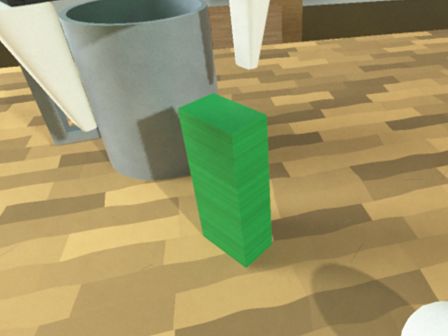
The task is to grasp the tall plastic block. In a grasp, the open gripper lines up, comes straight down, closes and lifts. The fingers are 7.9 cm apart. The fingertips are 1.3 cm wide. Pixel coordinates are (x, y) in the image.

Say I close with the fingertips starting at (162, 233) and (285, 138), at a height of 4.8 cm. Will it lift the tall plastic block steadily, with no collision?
Yes.
